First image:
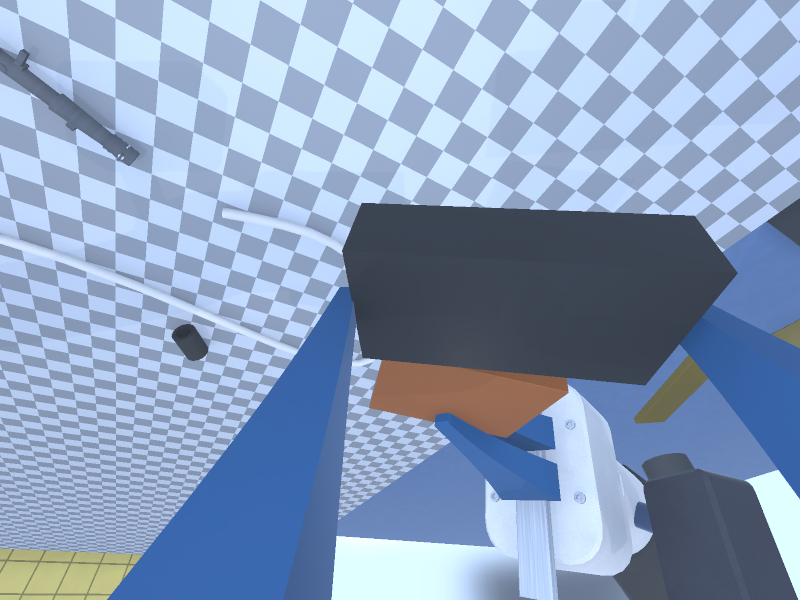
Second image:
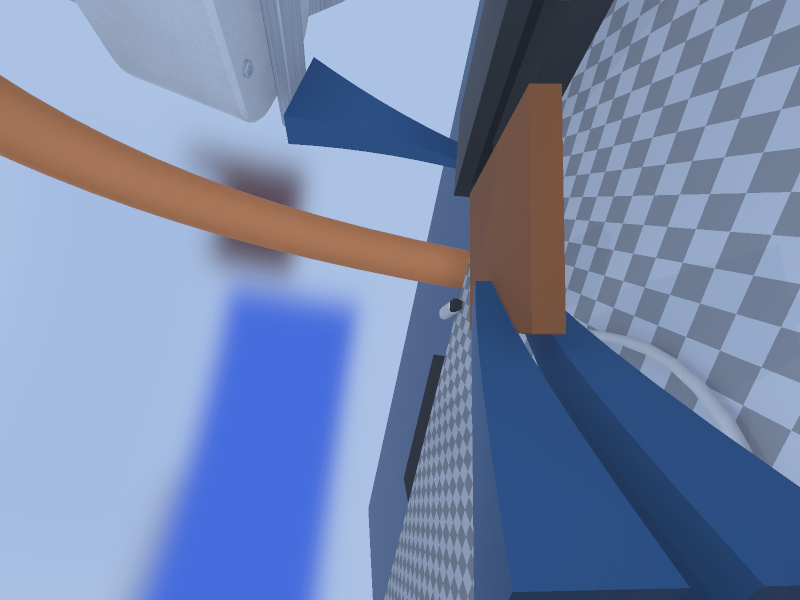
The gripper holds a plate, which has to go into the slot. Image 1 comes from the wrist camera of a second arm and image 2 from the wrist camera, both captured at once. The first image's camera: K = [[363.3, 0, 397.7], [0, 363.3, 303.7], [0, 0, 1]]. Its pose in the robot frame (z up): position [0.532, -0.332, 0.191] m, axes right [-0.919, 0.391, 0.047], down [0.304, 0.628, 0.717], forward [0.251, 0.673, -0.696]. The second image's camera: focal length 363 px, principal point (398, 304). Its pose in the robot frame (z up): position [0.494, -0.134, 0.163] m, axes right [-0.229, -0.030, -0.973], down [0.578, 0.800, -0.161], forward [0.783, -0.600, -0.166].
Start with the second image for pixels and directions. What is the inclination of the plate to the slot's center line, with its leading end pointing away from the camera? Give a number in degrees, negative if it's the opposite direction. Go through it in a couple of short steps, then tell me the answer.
If it were straight, the plate would be seen about 51° from end-on
It's seen about 65° from end-on
Its back end leans 65 - 51 = 14° farther from the camera, so its leading end points closer to the camera
Answer: -14
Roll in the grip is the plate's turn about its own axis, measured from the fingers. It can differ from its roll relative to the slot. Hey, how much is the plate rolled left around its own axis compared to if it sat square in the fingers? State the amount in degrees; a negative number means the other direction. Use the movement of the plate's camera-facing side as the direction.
+1
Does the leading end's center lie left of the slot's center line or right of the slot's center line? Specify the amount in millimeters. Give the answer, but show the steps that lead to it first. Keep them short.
Leading end at (502, 154), slot at (506, 119)
Gap along the axis ≈ 9.1 mm
Pushed straight in, it lands at (503, 128)
Its miss has a component of 3.0 px left
Scale that way ≈ 3.67 px/mm
Offset = 3.0 / 3.67 = 0.8 mm
Answer: Left, 0.8 mm
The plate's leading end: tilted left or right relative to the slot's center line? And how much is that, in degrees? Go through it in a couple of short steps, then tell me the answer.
Leading end at (502, 154)
30 mm back along its center line: (502, 259)
If it were straight, that would be at (498, 251)
The difference has a component of 4.6 px right
At about 3.88 px/mm, that's 4.6 / 3.88 = 1.2 mm
Its back end leans asin(1.2 / 30) = 2° that way, so its leading end points left
Answer: Left, 2°
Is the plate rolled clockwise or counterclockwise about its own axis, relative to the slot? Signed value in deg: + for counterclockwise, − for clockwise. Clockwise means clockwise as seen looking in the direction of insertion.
0
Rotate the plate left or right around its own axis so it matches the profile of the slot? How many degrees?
0°
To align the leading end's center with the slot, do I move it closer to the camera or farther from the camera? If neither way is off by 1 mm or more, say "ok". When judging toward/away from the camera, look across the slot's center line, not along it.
Closer
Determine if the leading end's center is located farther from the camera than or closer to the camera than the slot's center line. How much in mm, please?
Farther, 3.2 mm
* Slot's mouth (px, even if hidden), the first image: (492, 347)
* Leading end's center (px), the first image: (478, 363)
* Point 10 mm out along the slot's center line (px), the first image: (488, 365)
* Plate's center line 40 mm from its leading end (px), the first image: (445, 407)
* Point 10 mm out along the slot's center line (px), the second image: (505, 149)
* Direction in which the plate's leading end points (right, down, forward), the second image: [0.01, -1.00, 0.06]
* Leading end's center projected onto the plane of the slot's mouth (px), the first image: (482, 346)
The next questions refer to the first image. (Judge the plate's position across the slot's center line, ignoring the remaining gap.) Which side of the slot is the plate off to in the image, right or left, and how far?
Left, 3.2 mm
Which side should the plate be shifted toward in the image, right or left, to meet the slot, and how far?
Right, 3.2 mm
